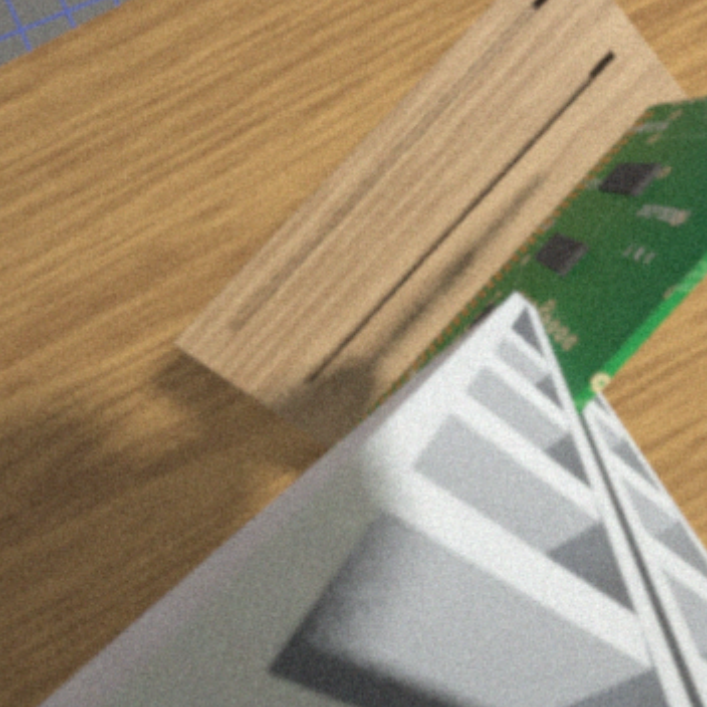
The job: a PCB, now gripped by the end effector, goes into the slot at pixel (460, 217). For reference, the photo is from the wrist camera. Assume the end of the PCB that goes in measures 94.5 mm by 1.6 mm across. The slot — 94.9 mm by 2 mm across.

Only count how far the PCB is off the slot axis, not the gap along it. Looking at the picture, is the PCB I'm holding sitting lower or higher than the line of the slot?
lower

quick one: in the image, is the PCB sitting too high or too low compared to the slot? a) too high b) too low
b

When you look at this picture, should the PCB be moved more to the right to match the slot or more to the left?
right

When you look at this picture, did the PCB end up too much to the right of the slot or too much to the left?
left

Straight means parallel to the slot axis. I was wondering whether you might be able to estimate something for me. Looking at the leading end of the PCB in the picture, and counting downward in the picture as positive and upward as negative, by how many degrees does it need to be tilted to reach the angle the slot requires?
+2°

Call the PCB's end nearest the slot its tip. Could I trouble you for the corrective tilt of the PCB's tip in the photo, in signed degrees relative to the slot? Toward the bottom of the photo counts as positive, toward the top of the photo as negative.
+2°

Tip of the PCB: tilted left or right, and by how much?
Left by 2°

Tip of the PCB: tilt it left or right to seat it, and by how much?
Right by 2°
